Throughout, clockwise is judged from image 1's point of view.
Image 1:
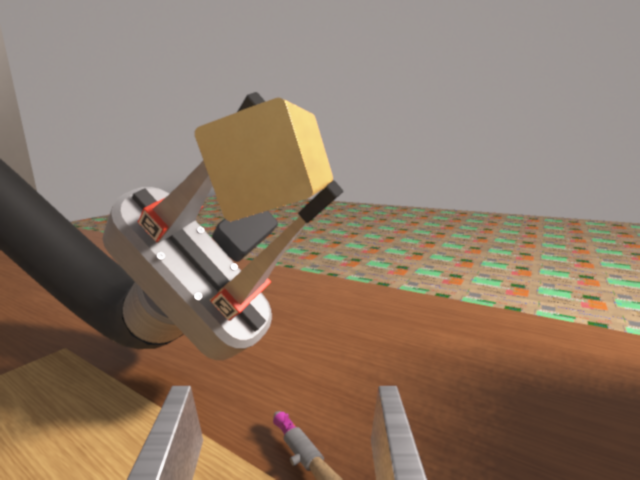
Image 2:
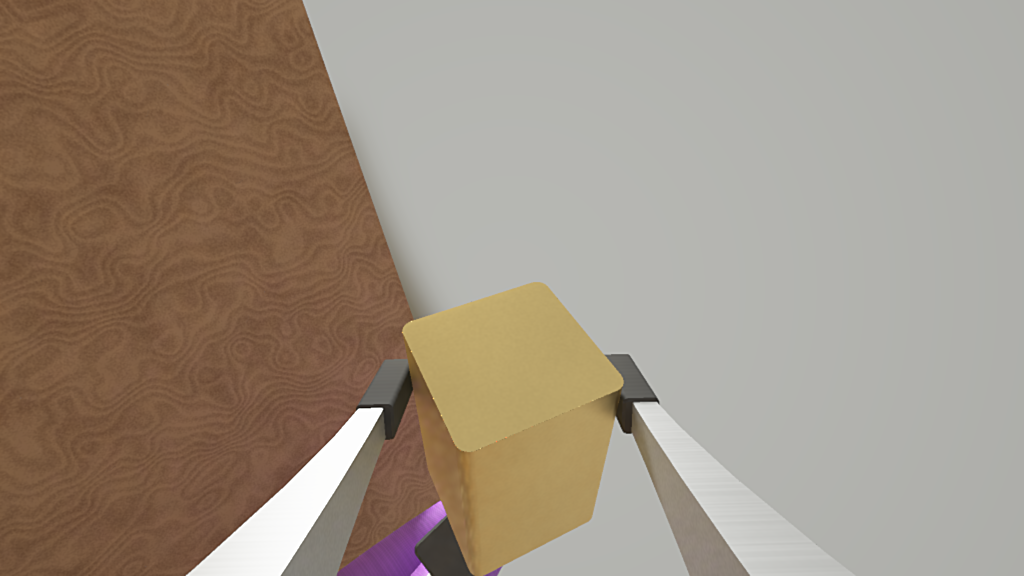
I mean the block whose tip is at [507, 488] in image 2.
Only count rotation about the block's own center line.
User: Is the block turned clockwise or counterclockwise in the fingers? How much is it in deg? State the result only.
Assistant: Clockwise, 25.0°

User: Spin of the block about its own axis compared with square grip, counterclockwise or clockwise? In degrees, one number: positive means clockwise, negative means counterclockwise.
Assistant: 25.0
